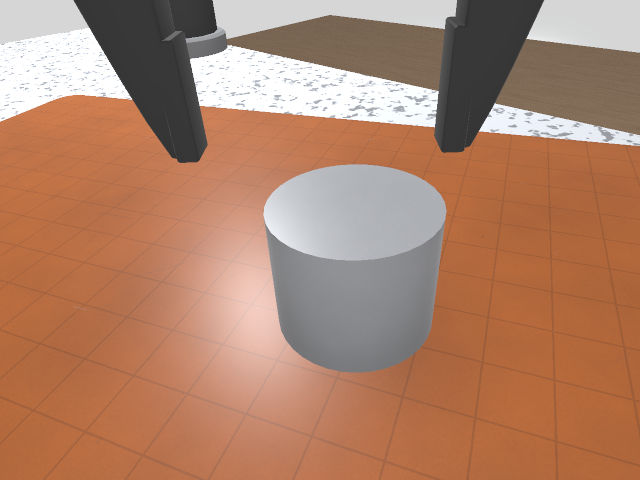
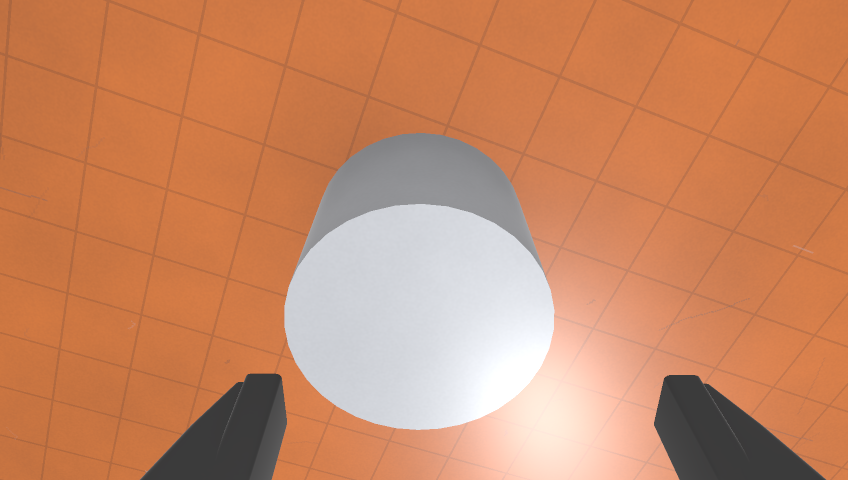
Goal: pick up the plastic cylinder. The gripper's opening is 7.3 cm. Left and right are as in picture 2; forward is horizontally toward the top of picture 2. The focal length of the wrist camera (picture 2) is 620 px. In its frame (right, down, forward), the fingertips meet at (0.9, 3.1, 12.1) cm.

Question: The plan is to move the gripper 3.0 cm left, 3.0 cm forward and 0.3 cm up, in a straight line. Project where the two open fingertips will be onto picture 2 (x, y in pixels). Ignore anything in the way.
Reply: (83, 274) and (514, 275)

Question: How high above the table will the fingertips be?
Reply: 6.9 cm

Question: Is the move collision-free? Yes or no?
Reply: Yes

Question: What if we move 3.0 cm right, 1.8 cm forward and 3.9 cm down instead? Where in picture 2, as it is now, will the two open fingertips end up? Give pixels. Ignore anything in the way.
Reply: (434, 228) and (740, 229)

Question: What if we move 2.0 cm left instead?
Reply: (183, 399) and (557, 400)

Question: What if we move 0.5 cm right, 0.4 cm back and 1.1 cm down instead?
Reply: (318, 378) and (658, 379)

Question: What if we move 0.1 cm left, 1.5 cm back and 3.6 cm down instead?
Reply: (314, 350) and (595, 351)

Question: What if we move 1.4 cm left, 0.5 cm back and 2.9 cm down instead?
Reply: (252, 333) and (555, 334)

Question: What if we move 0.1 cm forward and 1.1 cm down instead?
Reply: (295, 357) and (640, 358)

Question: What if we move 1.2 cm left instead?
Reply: (225, 399) and (598, 400)
